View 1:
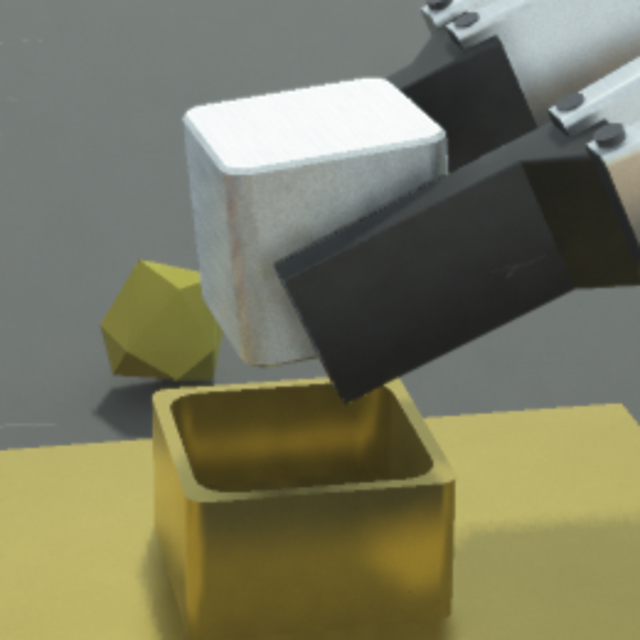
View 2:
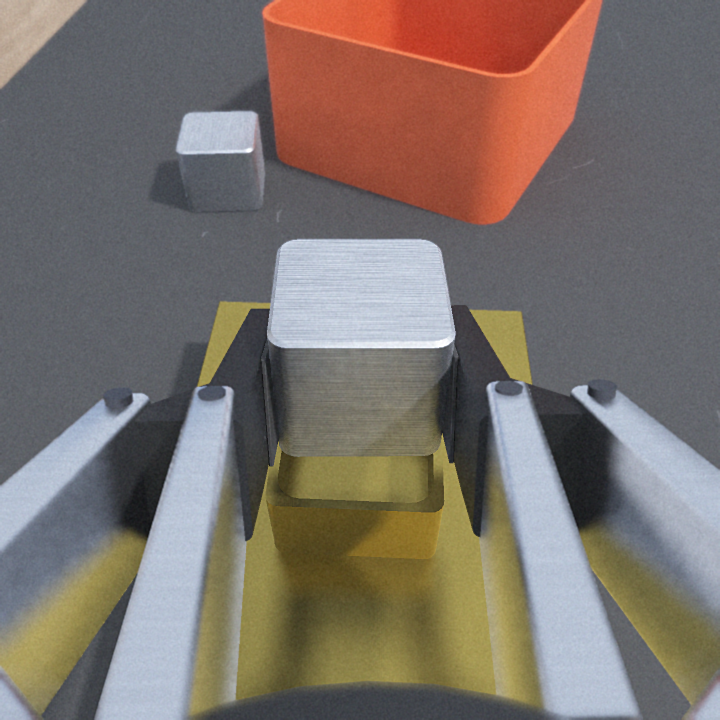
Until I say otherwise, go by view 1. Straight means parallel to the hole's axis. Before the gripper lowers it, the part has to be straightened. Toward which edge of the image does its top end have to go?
Right
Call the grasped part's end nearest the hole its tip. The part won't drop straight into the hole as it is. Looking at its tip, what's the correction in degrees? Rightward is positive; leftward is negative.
-5°
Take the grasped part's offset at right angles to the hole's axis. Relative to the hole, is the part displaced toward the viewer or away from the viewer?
Away from the viewer
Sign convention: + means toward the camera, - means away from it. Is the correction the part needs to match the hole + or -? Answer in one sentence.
The correction is +.
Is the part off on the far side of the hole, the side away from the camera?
Yes
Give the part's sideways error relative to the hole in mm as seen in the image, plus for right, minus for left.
+5 mm
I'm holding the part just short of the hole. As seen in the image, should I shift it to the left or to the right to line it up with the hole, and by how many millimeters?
To the left, 5 mm
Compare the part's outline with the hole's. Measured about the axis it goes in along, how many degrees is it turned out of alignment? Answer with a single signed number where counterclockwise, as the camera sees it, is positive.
+4 degrees
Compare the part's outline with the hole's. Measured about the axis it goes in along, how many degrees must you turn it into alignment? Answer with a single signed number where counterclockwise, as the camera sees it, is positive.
-4 degrees
